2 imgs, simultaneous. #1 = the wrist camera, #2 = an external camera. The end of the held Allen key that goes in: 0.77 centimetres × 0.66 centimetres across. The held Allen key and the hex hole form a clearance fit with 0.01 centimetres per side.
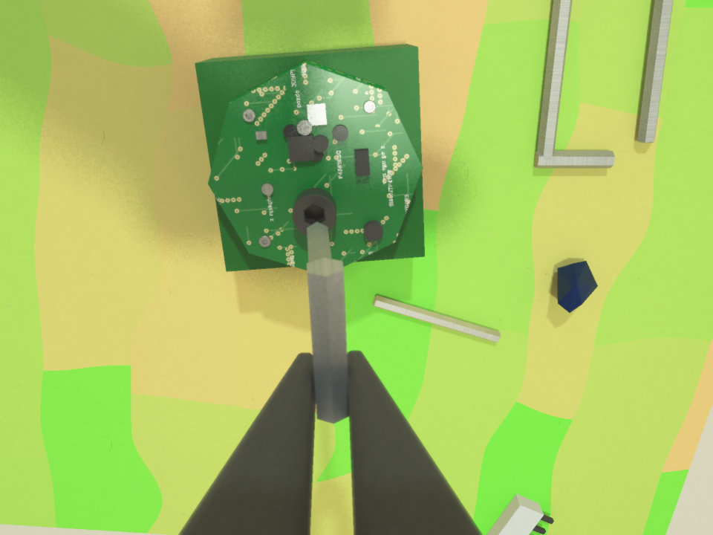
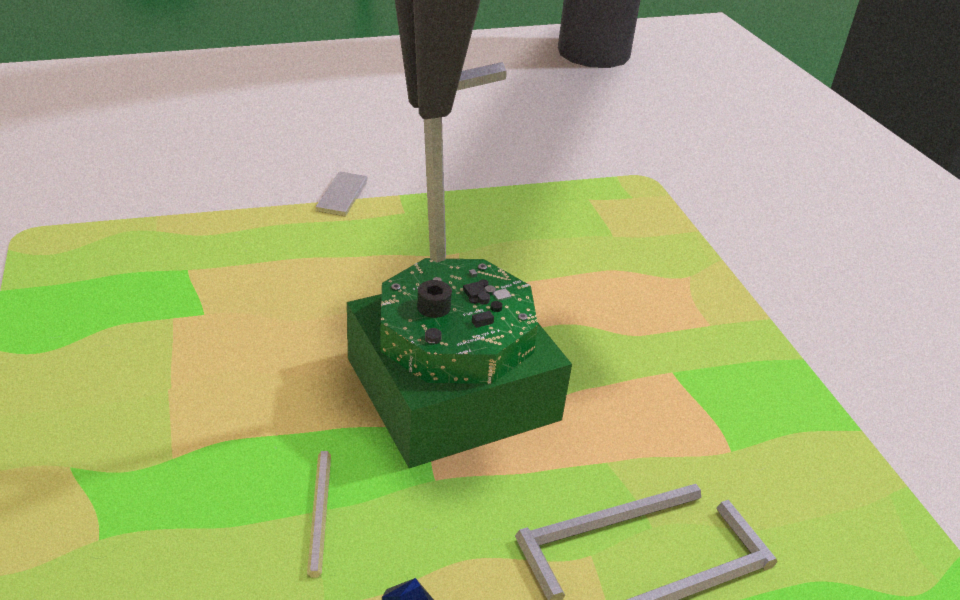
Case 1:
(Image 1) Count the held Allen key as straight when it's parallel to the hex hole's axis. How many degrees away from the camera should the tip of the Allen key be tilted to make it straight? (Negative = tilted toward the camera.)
5°
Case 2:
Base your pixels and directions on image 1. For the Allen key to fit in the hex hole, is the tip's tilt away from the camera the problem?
No
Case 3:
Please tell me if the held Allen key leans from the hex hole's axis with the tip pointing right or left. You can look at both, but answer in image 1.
Left
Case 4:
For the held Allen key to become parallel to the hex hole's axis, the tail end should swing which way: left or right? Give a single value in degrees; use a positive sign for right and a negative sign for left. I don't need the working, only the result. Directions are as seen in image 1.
-4
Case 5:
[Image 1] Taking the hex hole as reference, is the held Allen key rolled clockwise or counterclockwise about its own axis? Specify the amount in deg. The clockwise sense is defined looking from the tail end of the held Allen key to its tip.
Clockwise, 2°
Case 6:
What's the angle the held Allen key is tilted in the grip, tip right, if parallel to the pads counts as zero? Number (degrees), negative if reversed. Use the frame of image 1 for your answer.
-3
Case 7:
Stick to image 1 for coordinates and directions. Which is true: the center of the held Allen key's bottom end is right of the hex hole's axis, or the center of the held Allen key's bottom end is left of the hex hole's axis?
Right
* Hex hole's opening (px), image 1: (314, 216)
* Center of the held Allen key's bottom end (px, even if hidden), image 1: (317, 232)
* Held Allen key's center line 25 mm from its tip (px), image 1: (320, 266)
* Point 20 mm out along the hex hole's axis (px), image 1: (312, 233)
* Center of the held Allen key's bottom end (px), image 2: (438, 257)
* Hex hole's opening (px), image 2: (434, 289)
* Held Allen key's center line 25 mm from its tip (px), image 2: (436, 212)
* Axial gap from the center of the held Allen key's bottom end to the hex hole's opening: 19 mm
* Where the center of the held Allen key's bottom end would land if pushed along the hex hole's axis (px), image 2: (436, 291)
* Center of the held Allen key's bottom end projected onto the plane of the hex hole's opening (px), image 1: (318, 215)
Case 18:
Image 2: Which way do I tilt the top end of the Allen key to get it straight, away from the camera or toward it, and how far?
Away from the camera, 5 degrees
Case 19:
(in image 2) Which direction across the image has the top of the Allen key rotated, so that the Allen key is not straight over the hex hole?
Left
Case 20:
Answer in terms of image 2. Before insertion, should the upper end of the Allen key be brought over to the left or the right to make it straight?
right
